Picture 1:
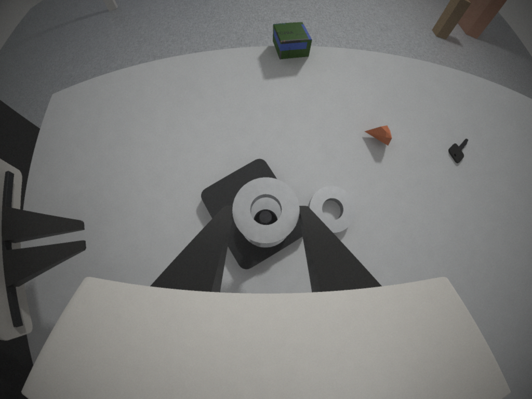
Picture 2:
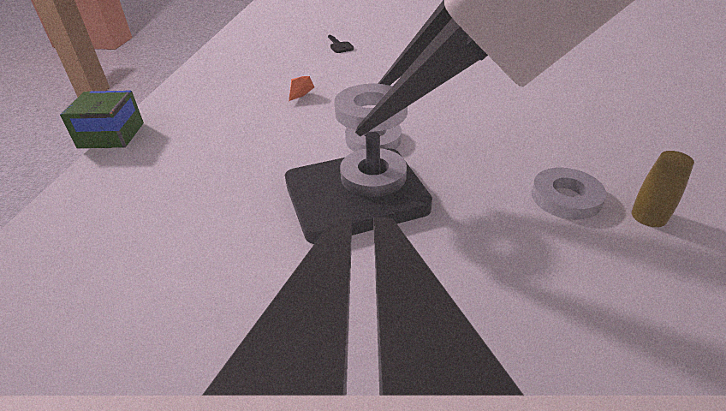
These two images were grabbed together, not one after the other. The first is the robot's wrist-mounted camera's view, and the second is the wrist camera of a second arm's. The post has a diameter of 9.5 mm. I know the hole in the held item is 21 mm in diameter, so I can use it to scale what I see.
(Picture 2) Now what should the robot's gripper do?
It's lined up and straight, so guide it straight on.
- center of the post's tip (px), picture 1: (265, 216)
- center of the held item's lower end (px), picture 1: (266, 211)
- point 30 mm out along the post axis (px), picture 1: (265, 209)
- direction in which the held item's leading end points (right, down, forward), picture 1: [0.00, 0.24, 0.97]
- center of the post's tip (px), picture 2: (372, 135)
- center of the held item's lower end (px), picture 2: (371, 113)
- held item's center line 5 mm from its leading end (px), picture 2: (371, 105)
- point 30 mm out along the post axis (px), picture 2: (372, 92)
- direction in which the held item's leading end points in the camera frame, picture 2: [0.03, 0.77, 0.64]
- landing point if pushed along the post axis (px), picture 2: (371, 135)
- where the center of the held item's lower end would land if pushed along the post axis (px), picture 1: (266, 215)
